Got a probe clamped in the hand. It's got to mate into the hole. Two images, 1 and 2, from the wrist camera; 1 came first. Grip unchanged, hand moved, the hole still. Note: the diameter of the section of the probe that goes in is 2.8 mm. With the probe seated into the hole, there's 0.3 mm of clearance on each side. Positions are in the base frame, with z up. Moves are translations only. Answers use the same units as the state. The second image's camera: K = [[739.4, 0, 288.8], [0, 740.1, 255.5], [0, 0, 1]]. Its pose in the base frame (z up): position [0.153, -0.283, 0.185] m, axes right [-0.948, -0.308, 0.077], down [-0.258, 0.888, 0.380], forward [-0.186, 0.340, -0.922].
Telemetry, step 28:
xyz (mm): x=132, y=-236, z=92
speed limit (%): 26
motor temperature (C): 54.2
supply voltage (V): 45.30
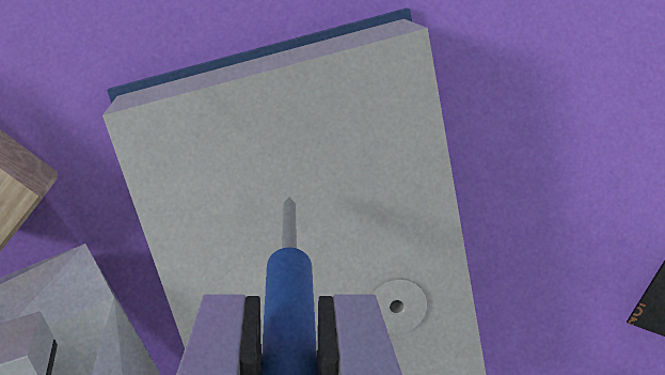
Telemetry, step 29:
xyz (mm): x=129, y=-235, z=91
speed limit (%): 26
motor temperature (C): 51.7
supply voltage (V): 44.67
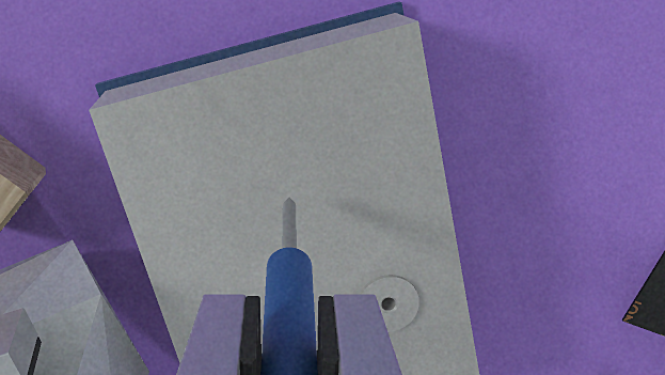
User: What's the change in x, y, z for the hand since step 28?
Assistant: x=-3, y=1, z=-1
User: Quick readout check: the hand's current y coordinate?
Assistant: -235
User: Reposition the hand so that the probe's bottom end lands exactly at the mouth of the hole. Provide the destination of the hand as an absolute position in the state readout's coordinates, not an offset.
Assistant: x=97, y=-215, z=85
